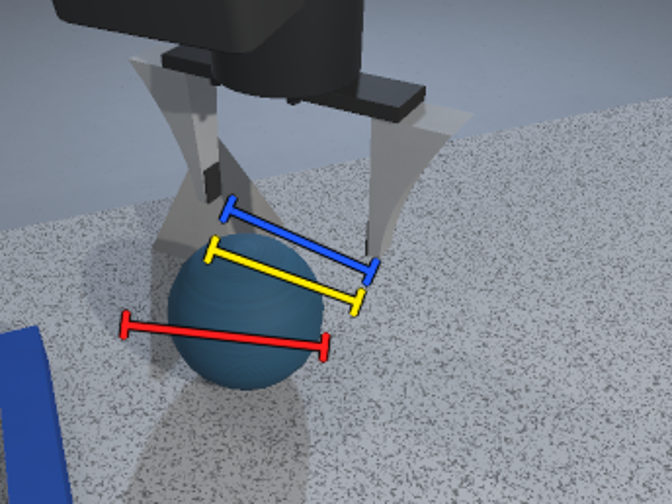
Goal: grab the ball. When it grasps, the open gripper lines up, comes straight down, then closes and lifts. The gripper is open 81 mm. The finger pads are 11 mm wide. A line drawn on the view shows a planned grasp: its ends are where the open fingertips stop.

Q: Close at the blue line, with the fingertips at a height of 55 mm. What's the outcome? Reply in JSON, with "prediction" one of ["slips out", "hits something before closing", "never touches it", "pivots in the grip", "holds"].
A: {"prediction": "never touches it"}
